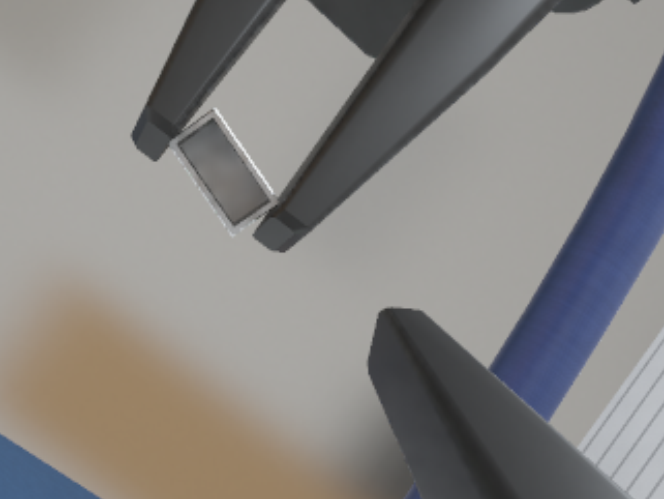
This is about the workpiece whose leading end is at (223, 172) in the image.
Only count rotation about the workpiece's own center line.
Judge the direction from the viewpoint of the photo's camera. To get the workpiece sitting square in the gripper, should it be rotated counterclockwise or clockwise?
Counterclockwise

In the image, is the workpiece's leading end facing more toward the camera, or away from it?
Toward

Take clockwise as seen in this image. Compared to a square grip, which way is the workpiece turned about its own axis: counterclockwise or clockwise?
Clockwise
